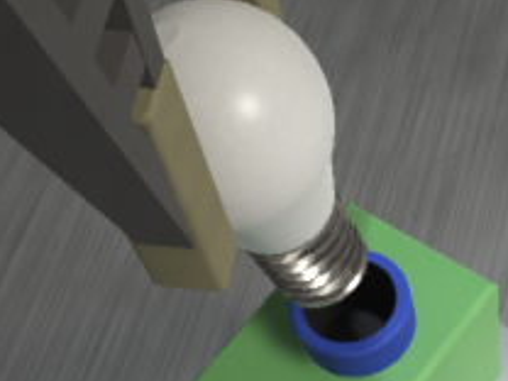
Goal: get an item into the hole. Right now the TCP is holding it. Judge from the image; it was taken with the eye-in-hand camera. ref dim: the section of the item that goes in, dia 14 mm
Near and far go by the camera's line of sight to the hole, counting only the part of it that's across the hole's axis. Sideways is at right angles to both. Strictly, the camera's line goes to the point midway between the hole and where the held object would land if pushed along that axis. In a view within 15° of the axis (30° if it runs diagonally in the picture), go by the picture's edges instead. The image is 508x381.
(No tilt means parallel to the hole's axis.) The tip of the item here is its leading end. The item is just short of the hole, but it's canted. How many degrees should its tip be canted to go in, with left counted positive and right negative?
+8°
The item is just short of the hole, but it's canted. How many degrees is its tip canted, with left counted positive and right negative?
-8°
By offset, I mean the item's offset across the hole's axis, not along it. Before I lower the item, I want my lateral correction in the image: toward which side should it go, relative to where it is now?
The right.
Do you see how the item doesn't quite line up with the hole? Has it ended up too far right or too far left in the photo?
It's ended up too far left.
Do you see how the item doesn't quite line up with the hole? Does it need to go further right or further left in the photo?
It needs to go further right.
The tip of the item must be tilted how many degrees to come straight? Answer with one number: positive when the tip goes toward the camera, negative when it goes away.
-4°
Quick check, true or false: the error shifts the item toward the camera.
False
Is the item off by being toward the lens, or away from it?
Away from the lens, 1 mm.
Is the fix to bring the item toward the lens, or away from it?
Toward the lens, 1 mm.
